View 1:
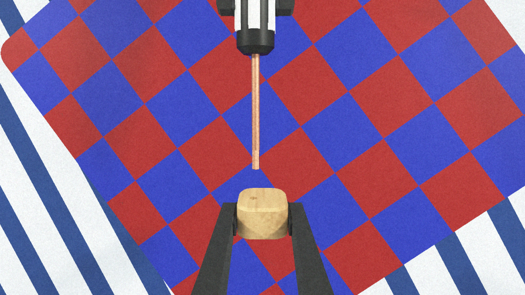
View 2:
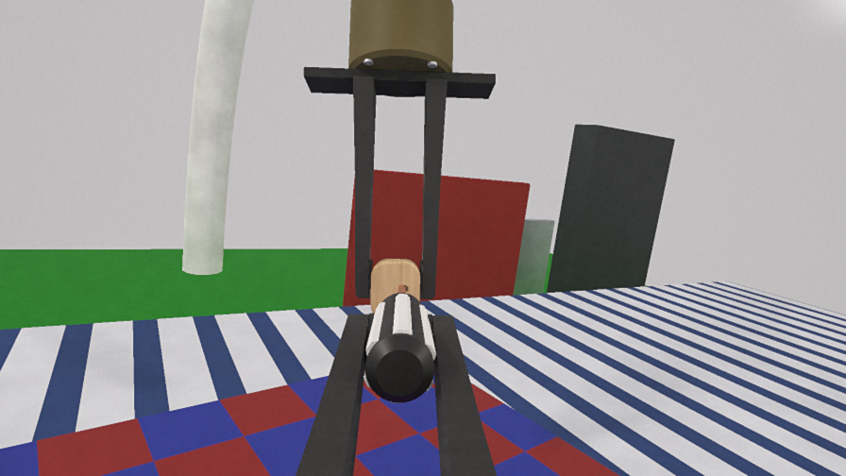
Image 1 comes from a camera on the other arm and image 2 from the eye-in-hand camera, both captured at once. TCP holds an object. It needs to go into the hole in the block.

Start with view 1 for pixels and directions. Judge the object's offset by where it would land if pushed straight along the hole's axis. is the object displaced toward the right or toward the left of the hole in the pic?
toward the right
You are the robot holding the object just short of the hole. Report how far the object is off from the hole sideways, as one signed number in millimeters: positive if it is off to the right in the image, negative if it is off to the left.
+2 mm
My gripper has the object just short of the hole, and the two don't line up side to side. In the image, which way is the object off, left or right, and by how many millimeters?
Right, 2 mm
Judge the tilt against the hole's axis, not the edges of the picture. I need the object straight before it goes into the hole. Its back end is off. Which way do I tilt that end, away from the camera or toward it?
Toward the camera.
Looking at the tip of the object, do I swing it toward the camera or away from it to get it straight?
Away
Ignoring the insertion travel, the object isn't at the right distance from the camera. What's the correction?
Move it farther from the camera.
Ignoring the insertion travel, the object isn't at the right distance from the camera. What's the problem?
It's too close to the camera.
